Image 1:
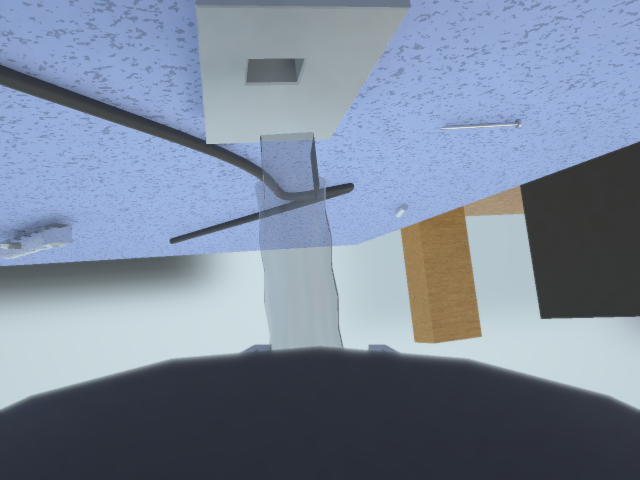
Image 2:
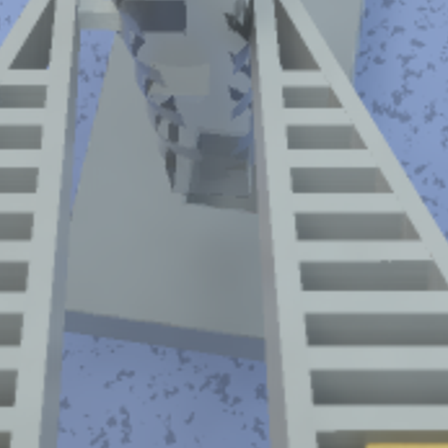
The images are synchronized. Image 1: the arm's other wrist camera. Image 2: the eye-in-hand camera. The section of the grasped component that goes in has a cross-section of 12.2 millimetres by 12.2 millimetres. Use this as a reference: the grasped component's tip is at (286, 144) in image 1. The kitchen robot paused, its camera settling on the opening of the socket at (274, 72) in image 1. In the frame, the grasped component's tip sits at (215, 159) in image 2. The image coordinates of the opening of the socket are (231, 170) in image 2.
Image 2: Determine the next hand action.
Swing the grasped component's rear end 6° farther from the camera, pivoting on its leading end. Roll it 5° clockwise, as seen from its rear end. Move the grasped component 2.4 mm right and 8.2 mm farther from the camera. Then push it straight in.
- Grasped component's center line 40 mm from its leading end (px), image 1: (302, 312)
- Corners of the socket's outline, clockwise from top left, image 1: (249, 60), (305, 59), (297, 83), (246, 84)
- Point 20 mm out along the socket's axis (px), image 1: (281, 147)
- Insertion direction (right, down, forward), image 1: [-0.10, -0.99, 0.13]
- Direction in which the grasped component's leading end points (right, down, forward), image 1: [-0.11, -0.97, 0.23]
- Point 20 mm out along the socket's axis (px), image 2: (224, 118)
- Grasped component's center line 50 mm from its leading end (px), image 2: (186, 27)
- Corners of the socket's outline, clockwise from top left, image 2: (199, 130), (276, 140), (264, 211), (185, 201)
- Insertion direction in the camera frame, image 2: [0.09, 0.53, 0.84]
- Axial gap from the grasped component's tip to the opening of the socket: 22.0 mm
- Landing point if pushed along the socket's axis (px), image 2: (224, 214)
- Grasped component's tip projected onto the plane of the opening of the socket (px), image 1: (277, 56)
